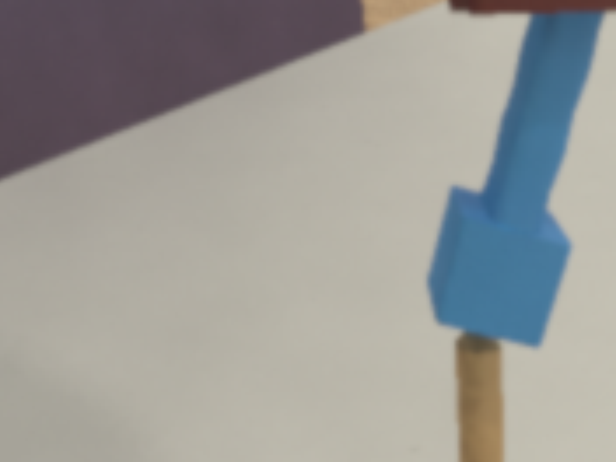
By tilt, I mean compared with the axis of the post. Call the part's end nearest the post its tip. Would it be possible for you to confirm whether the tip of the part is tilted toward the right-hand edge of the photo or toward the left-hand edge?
It is tilted toward the left-hand edge.

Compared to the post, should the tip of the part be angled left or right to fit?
Right.

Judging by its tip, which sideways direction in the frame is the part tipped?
Left

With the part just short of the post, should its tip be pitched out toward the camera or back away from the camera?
Out toward the camera

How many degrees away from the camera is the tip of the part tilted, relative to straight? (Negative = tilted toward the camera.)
4.9°

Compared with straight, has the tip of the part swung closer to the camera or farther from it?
farther

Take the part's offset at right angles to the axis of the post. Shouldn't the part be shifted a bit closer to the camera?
No

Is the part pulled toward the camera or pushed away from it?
pulled

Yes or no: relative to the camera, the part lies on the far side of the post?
No
